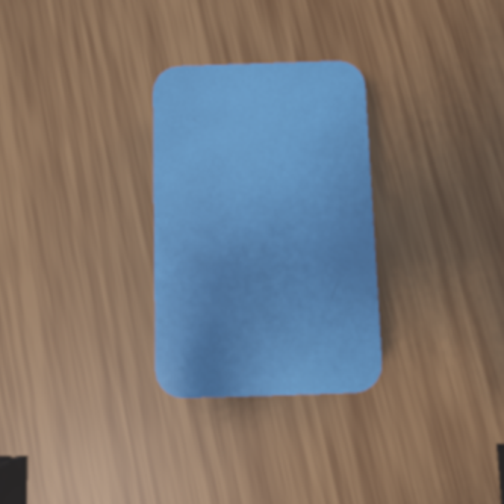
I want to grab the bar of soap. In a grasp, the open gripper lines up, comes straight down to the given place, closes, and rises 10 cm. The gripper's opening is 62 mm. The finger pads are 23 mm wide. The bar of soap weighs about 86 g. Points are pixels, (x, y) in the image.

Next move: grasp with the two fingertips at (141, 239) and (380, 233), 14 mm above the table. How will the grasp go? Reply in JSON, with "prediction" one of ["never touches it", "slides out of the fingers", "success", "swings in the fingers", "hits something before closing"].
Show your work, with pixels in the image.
Way in: clear.
The fingers overlap it by 10 mm from their tips.
Width at the pads: 52 mm
Once gripped, the pads press on it head-on.
Weight: about 86 g
Center of mass: (263, 232), 1 mm horizontally from the middle of where it's gripped
The pads can hold that.
Answer: {"prediction": "success"}
